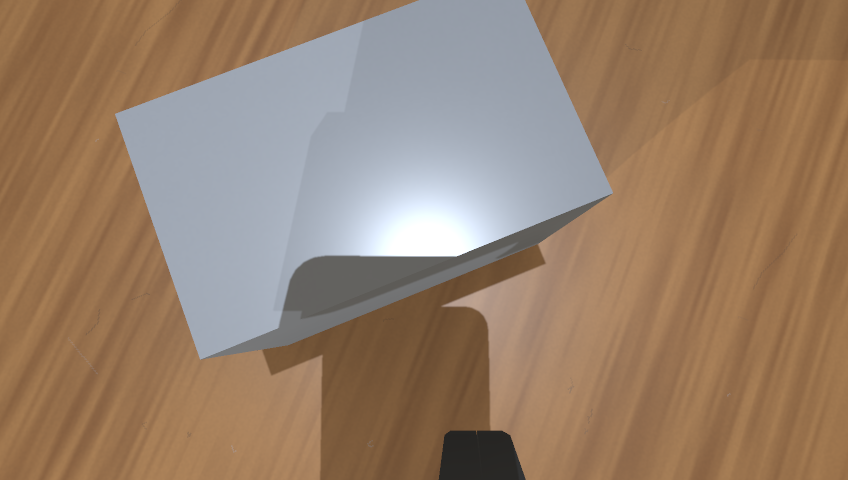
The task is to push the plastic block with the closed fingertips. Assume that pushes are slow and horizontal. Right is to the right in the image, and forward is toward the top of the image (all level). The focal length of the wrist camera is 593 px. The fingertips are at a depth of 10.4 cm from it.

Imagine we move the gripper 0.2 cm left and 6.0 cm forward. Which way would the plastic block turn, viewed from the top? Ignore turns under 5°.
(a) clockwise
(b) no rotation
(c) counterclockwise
c

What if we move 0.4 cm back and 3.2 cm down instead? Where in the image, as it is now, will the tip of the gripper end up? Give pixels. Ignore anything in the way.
(462, 429)
